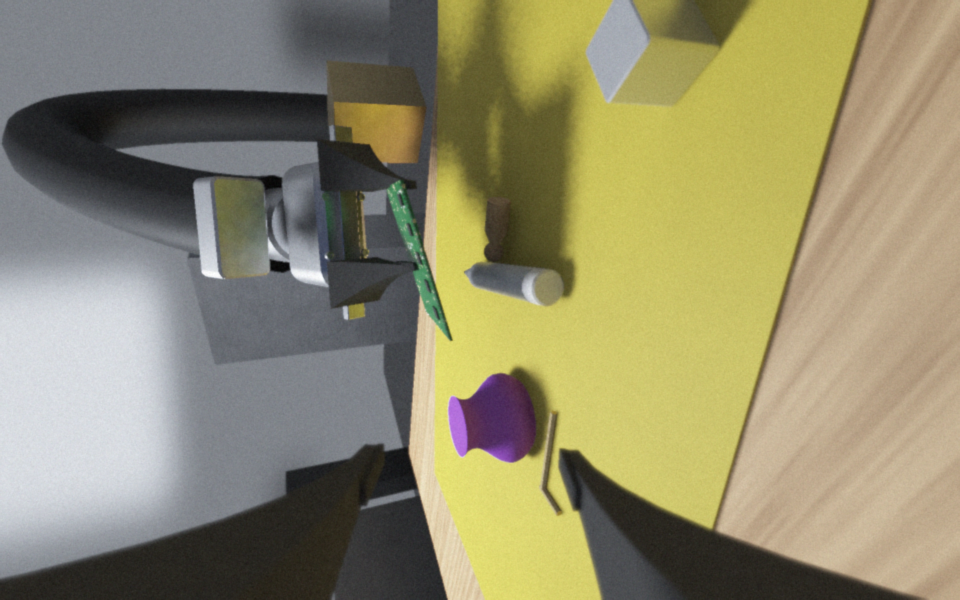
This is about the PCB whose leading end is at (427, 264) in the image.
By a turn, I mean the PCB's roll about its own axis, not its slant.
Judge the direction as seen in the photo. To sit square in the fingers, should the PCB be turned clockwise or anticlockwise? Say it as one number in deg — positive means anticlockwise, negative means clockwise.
-15
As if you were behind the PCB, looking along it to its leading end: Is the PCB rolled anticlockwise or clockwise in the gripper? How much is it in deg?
clockwise, 15°
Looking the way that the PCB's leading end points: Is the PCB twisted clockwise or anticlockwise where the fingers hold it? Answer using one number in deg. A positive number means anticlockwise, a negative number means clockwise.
-15
